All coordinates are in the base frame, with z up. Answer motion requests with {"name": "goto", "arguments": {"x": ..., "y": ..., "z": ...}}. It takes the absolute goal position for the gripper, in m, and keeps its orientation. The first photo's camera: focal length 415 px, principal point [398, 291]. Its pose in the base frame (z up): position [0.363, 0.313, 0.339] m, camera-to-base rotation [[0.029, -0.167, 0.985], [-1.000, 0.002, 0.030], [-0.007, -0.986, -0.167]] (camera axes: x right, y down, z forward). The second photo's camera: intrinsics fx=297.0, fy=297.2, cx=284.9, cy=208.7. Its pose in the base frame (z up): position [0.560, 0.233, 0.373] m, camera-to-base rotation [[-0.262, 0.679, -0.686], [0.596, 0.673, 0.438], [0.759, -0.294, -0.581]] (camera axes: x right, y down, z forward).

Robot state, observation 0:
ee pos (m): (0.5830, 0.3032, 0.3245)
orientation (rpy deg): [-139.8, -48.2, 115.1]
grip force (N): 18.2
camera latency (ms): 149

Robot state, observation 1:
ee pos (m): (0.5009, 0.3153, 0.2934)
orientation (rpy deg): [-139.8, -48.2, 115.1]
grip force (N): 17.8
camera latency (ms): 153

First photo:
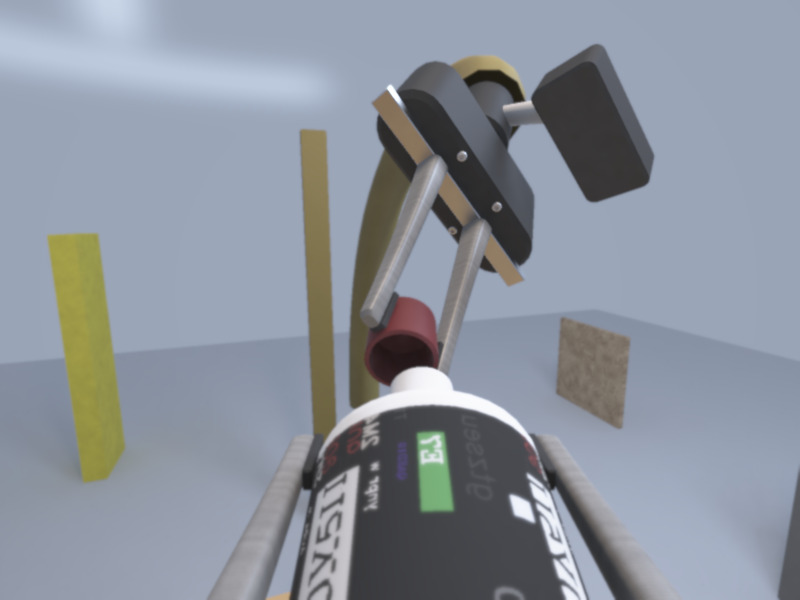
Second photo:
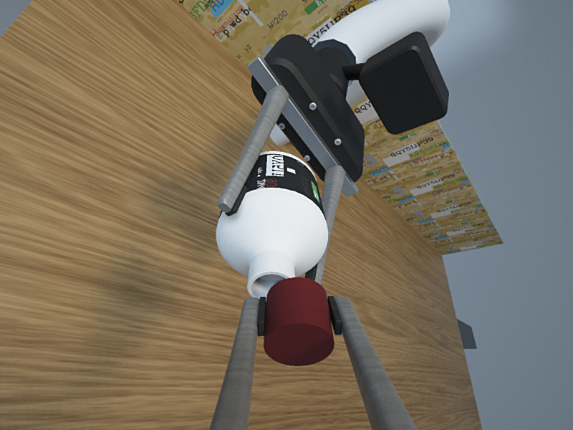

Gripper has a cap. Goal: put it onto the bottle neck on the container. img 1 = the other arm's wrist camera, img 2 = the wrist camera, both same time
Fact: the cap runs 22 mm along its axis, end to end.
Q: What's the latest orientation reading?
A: [-139.8, -48.2, 115.1]
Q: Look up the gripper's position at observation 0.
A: (0.5830, 0.3032, 0.3245)
